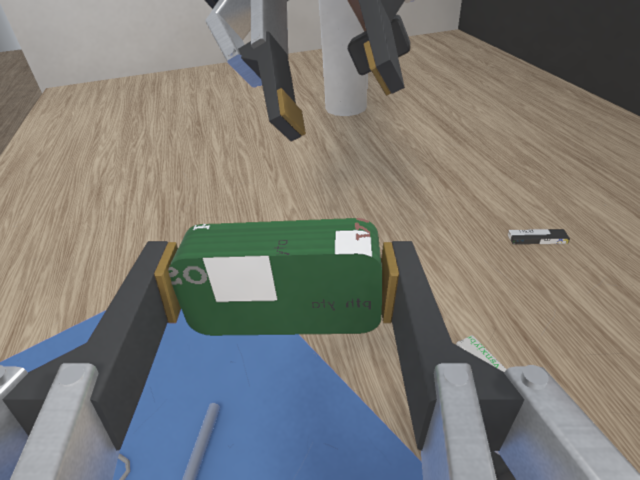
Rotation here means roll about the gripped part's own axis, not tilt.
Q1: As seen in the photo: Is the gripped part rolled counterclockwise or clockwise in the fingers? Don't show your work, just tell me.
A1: Counterclockwise
